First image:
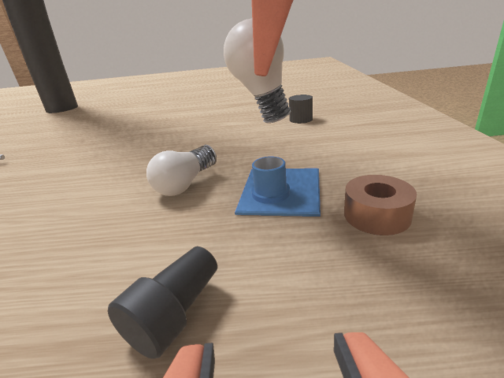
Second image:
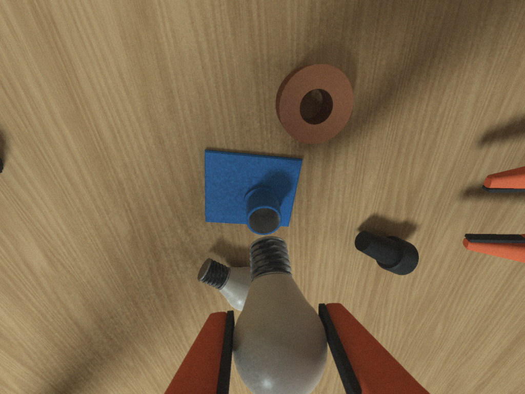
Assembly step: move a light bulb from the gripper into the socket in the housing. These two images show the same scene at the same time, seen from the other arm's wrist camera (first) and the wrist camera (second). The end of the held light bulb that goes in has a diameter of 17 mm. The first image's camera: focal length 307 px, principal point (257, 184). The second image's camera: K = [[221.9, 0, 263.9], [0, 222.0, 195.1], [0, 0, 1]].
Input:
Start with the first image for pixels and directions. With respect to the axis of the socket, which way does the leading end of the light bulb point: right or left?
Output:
right
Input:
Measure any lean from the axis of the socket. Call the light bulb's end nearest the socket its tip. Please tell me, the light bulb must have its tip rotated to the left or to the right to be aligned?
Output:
To the left.
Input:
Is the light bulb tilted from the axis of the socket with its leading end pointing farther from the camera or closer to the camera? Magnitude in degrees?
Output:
farther, 2°
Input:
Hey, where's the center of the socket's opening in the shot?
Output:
(268, 163)
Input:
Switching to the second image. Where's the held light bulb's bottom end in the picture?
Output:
(267, 245)
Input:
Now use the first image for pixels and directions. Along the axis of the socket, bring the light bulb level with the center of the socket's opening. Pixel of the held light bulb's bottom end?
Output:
(279, 162)
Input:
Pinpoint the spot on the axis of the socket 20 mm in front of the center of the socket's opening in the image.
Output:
(266, 132)
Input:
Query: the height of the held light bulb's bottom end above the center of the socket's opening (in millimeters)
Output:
28.6 mm
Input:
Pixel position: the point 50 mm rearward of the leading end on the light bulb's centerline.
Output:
(243, 24)
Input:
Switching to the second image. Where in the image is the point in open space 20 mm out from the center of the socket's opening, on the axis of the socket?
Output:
(266, 244)
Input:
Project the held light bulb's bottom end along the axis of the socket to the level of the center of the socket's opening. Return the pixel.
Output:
(263, 210)
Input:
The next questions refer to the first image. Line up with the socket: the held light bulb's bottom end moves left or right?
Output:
left
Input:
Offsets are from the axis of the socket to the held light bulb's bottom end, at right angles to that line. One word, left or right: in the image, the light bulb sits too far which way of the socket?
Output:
right
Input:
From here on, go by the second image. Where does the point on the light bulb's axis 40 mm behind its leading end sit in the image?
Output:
(280, 354)
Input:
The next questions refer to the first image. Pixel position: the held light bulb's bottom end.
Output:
(277, 116)
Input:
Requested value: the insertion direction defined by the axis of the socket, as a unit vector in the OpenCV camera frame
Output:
[0.09, 0.87, 0.48]
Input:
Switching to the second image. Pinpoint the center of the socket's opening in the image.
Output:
(264, 221)
